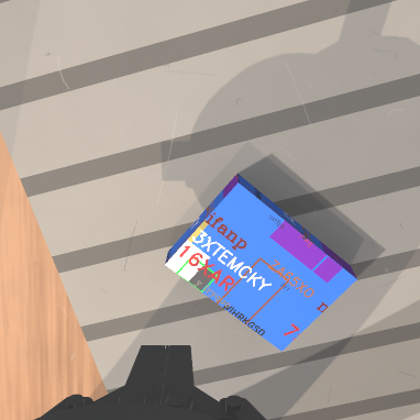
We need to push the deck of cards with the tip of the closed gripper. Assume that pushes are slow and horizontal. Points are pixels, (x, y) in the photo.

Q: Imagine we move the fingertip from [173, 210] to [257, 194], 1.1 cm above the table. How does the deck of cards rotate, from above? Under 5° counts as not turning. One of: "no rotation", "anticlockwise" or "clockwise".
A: clockwise

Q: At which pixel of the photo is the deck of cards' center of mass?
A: [260, 265]

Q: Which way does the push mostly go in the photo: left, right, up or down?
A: right
